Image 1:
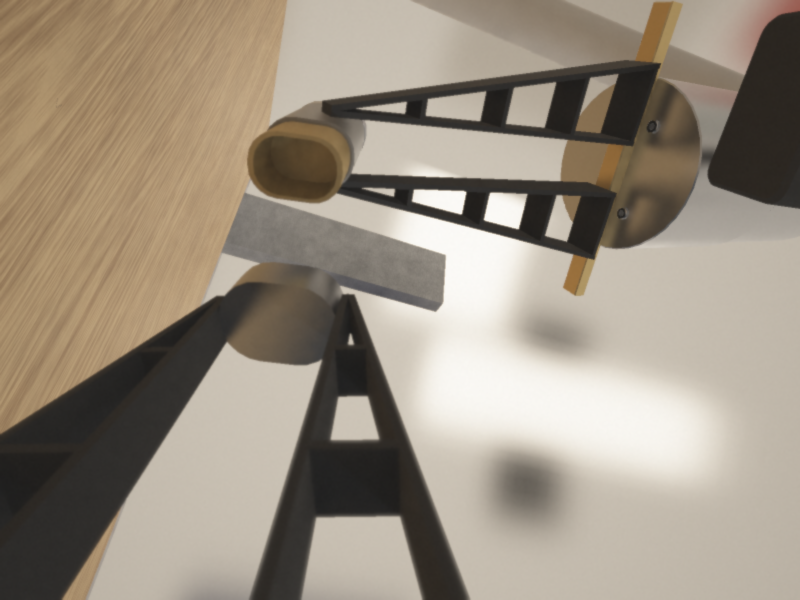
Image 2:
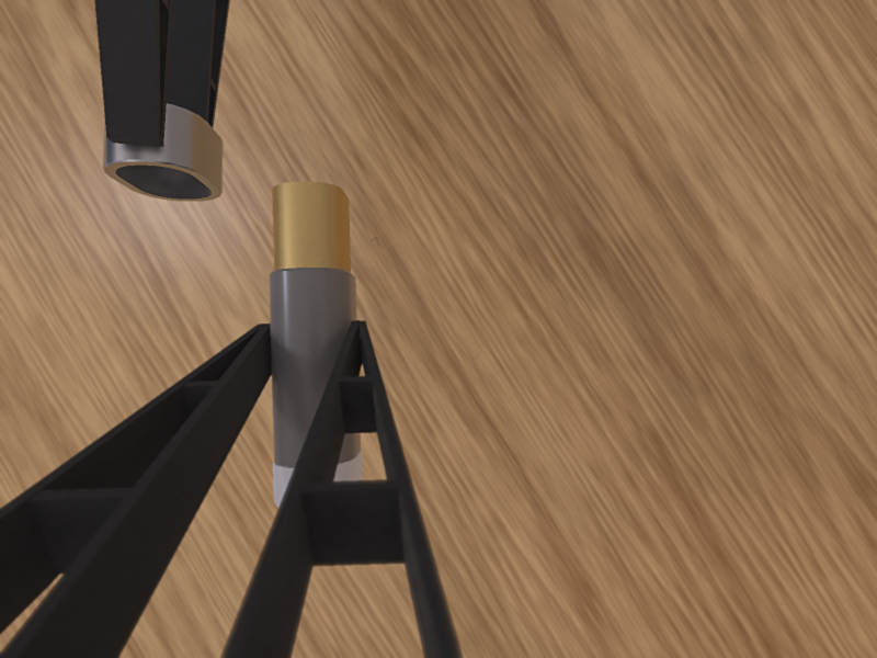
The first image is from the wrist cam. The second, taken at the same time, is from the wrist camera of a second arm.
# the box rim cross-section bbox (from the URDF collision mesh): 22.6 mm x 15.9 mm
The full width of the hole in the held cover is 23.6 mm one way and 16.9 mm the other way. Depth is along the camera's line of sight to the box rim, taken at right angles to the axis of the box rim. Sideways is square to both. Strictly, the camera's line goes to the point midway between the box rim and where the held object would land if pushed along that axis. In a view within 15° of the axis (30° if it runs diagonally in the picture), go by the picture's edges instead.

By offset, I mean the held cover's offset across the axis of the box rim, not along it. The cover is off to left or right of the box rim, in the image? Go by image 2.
Left

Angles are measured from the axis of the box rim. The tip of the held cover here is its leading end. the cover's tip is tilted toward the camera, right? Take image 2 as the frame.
yes

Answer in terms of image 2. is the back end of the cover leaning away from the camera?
yes

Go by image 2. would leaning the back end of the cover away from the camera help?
no

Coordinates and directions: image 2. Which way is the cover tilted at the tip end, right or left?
Left

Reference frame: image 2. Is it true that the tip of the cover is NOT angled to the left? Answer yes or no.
no

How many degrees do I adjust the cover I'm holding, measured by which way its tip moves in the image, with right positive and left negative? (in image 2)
1.8°
